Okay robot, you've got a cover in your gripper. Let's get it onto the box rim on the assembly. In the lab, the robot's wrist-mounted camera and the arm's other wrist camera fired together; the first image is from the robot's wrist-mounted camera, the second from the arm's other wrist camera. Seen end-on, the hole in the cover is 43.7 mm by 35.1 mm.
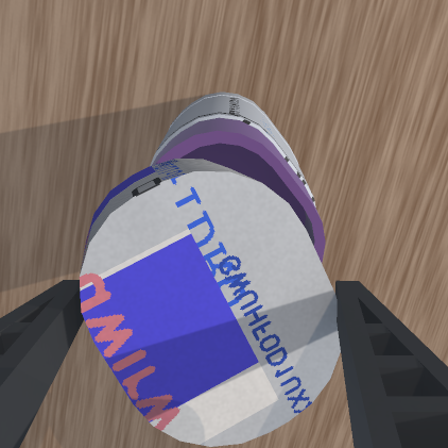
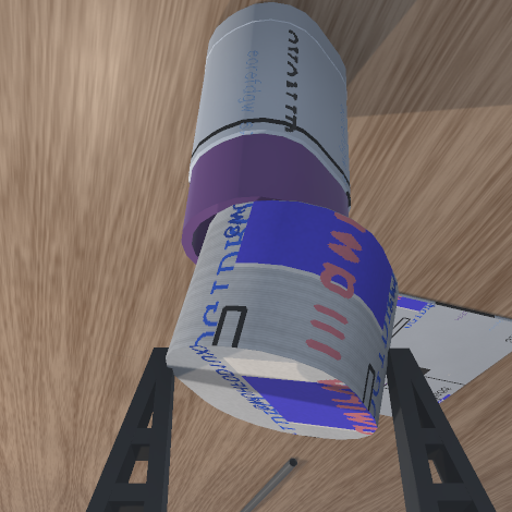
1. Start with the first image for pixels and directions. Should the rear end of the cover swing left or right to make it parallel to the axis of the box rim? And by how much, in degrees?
10° left
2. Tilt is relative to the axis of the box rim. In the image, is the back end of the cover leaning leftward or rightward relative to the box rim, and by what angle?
Rightward, 10°
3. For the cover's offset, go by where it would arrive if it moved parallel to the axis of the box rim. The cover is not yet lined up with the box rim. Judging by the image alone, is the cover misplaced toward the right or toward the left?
Toward the left
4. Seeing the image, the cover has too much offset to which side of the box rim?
The left
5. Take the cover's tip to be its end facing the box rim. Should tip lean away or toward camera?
toward
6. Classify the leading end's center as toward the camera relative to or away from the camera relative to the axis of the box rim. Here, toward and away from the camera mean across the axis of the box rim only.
away
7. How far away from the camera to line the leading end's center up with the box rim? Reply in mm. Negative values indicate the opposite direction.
-8
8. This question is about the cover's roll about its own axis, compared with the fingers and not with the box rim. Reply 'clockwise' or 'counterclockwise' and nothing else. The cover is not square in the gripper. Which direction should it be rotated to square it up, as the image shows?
clockwise
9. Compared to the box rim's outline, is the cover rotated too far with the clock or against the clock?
with
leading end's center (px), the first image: (195, 272)
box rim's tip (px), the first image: (233, 229)
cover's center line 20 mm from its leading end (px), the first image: (210, 298)
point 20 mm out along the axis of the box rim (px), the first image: (234, 261)
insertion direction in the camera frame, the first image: [-0.09, -0.39, 0.92]
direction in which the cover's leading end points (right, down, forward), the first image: [-0.27, -0.26, 0.93]
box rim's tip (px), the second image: (267, 256)
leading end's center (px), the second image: (304, 263)
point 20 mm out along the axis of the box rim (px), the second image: (263, 331)
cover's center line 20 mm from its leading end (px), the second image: (284, 347)
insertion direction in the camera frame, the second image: [0.07, -0.80, 0.59]
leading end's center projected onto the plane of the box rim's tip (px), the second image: (304, 239)
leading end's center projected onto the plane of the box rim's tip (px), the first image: (197, 261)
